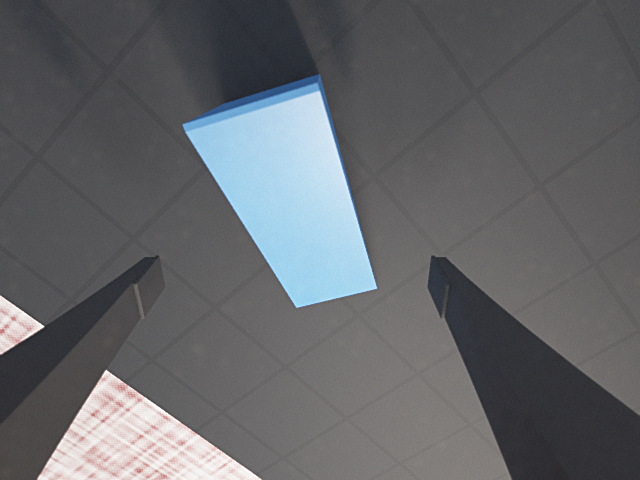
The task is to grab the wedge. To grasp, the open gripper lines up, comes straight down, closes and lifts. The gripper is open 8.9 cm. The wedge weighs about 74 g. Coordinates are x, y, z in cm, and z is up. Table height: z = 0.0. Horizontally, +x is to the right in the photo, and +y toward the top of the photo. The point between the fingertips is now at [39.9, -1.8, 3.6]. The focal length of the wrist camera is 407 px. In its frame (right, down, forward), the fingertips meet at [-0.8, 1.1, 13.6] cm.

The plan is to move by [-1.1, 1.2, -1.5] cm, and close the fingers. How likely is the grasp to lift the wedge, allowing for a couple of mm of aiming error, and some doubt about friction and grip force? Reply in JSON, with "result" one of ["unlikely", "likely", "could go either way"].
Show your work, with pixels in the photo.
Open fingertips: [140, 219] and [390, 219]
Their height above the table: 2.0 cm
Way in: clear.
The fingers overlap it by 1.0 cm from their tips.
Width at the pads: 3.8 cm
Once gripped, the pads press on it about 5° from head-on.
Weight: about 74 g
Center of mass: [294, 184], 1.1 cm horizontally from the middle of where it's gripped
The pads can hold that.
Answer: {"result": "likely"}

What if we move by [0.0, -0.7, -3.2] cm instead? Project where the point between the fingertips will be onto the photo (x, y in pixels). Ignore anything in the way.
[300, 249]

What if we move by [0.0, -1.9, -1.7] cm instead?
[299, 292]
